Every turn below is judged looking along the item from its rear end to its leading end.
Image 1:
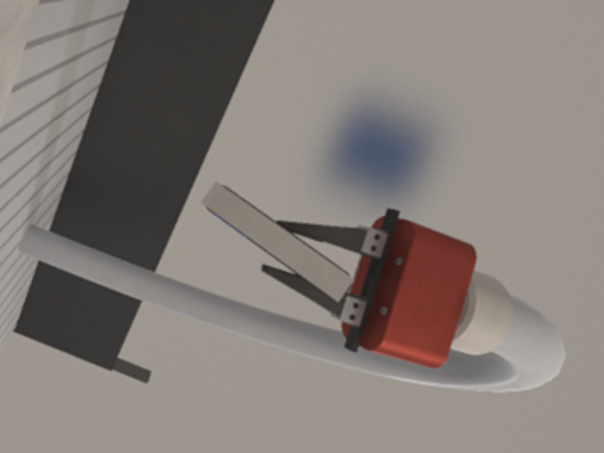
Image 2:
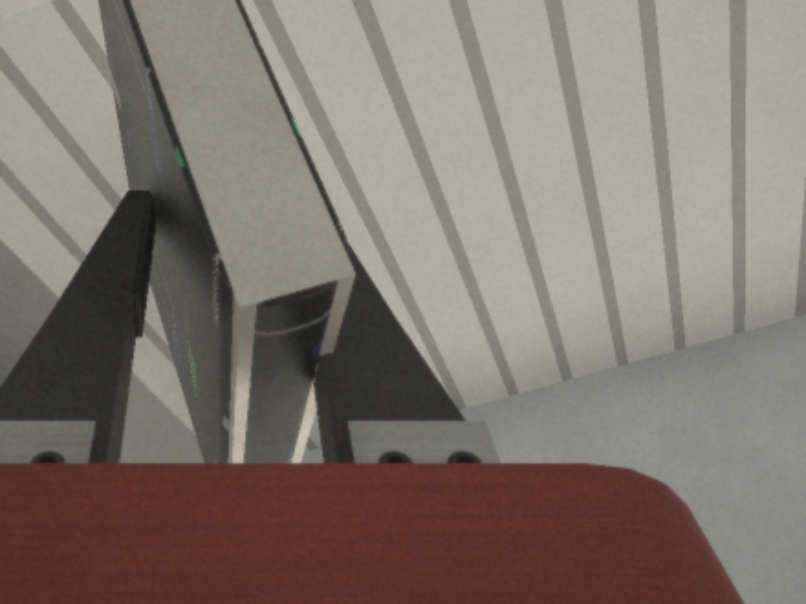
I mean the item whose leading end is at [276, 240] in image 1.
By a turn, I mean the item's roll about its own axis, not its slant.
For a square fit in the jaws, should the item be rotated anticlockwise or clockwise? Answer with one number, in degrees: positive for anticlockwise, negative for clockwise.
-17
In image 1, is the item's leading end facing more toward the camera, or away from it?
Toward
